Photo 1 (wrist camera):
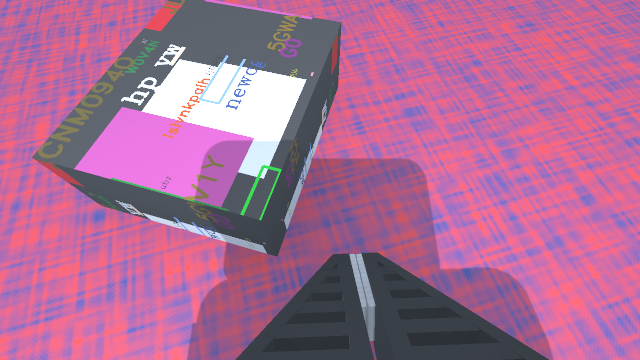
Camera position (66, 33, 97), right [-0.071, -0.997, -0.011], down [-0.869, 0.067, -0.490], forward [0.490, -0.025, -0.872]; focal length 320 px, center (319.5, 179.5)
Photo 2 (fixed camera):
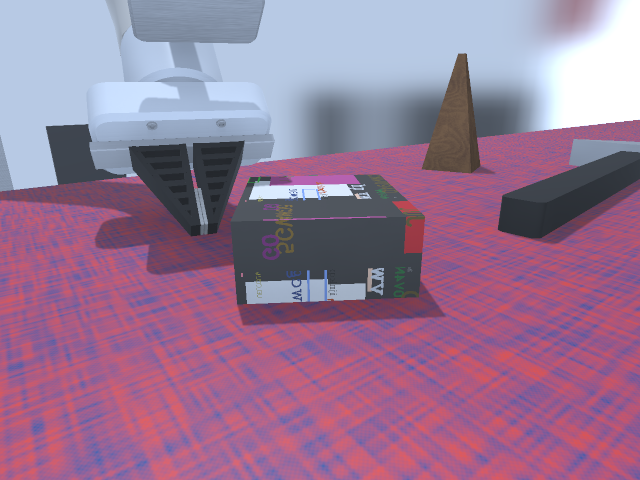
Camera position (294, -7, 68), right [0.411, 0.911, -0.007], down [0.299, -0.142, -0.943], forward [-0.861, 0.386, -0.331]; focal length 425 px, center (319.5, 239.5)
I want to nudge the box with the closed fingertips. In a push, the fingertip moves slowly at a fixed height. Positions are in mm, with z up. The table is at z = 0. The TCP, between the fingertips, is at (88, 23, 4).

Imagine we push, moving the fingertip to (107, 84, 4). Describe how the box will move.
It slides, and turns clockwise by about 40° (seen from above).

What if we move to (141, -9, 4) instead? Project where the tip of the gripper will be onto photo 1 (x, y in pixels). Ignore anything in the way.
(421, 120)
